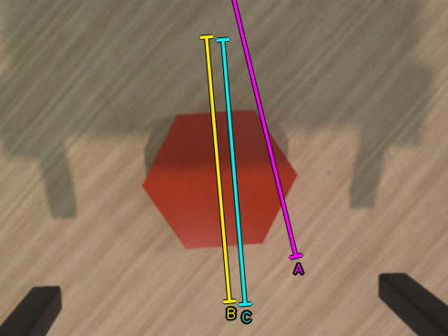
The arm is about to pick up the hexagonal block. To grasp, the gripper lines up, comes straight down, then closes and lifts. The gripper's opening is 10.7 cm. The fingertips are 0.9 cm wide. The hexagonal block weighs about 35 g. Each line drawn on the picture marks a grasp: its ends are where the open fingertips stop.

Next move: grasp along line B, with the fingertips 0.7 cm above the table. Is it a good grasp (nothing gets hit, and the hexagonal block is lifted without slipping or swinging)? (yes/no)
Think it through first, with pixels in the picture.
Open fingertips: [206, 37] and [229, 301]
Way in: clear.
The fingers overlap it by 1.0 cm from their tips.
Width at the pads: 5.0 cm
Once gripped, the pads press on it head-on.
Weight: about 35 g
Center of mass: [218, 176], 0.1 cm horizontally from the middle of where it's gripped
The pads can hold that.
Answer: yes
